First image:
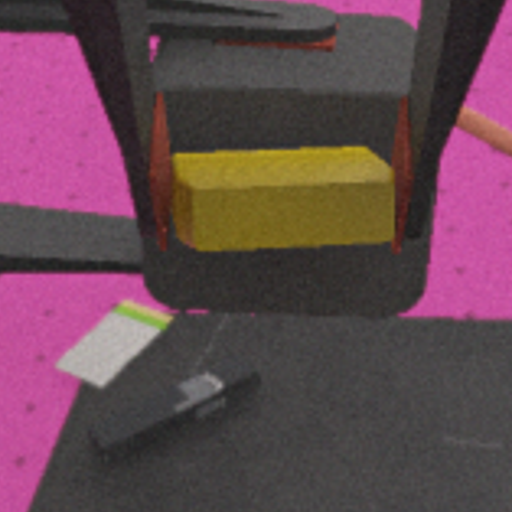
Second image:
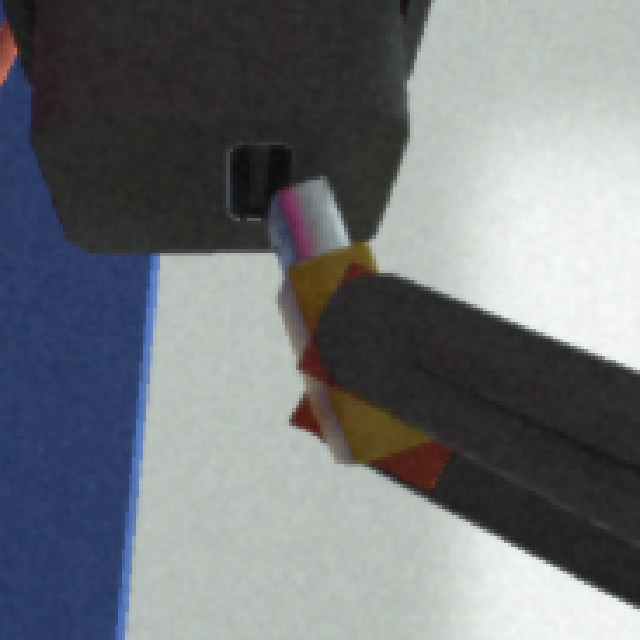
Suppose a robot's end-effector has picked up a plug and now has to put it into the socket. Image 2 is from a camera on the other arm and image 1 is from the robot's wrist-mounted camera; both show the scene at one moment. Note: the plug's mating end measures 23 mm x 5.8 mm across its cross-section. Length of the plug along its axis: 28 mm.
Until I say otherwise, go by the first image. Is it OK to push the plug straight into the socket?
Not yet. Tilt the plug's tail end 8.4 degrees left and 17.1 degrees farther from the camera, pivoting on its leading end. Shift the plug 3.7 mm farther from the camera. Then push it straight in.
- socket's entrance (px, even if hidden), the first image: (263, 184)
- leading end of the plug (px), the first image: (262, 169)
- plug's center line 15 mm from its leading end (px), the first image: (278, 192)
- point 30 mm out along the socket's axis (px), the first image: (259, 302)
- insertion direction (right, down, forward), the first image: [0.02, -0.47, 0.88]
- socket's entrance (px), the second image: (259, 183)
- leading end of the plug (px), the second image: (294, 203)
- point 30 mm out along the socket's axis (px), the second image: (266, 460)
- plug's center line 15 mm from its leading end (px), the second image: (339, 335)
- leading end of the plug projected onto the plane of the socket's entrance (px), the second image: (293, 182)
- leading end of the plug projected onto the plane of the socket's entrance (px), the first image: (263, 161)
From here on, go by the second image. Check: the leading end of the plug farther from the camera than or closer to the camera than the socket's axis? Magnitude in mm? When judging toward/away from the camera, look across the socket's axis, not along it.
0.1 mm closer
